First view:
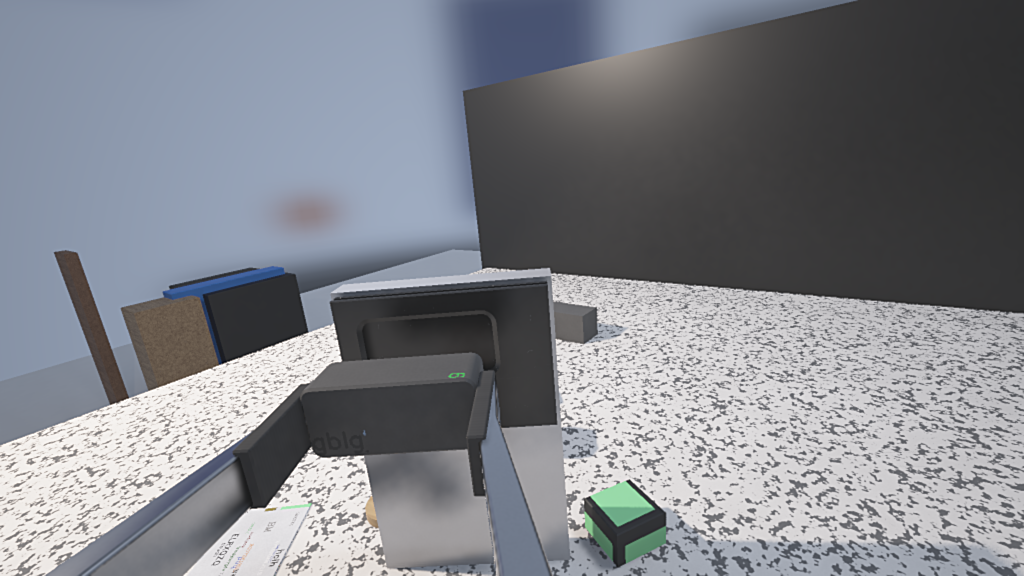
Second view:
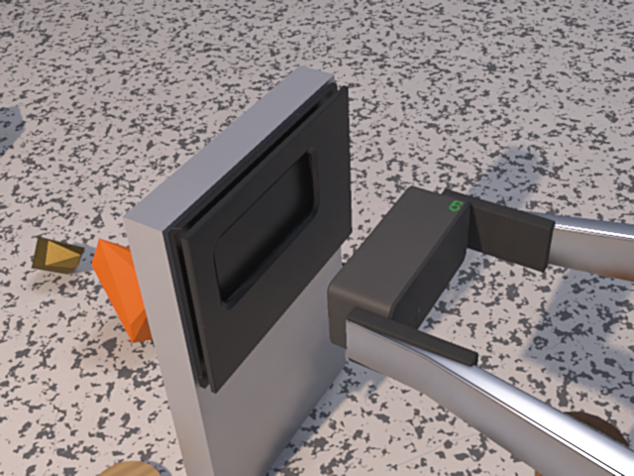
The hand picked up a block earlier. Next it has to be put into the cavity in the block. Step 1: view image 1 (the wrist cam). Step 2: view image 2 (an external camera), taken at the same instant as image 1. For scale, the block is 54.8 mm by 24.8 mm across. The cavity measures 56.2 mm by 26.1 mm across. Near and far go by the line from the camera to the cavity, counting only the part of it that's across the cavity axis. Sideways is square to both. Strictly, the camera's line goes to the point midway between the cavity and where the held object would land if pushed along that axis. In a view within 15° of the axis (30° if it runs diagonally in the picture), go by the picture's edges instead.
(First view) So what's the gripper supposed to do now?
It's lined up and straight, so push it straight in.
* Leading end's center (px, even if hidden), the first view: (407, 388)
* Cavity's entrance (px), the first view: (428, 347)
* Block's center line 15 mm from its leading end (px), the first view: (396, 411)
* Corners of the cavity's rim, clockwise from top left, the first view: (359, 324), (490, 314), (496, 370), (370, 379)
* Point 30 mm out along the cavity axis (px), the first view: (411, 380)
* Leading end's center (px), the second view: (371, 260)
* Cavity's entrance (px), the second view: (271, 226)
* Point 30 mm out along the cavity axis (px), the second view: (353, 254)
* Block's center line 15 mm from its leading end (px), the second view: (416, 276)
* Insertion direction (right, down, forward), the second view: [-0.86, -0.30, 0.42]
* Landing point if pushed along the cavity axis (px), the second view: (271, 226)
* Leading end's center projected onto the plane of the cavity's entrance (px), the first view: (429, 347)
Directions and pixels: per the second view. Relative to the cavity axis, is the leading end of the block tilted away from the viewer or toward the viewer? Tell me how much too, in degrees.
0°
